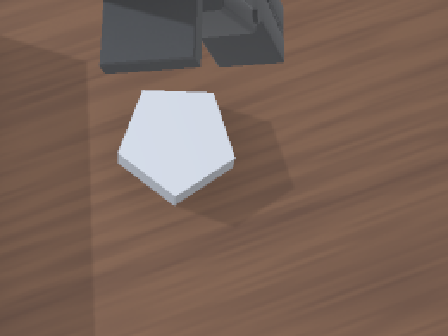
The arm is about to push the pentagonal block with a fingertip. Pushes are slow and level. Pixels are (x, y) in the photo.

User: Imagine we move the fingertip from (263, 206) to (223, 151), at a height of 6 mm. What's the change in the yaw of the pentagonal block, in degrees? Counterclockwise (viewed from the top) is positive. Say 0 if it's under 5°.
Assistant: 29
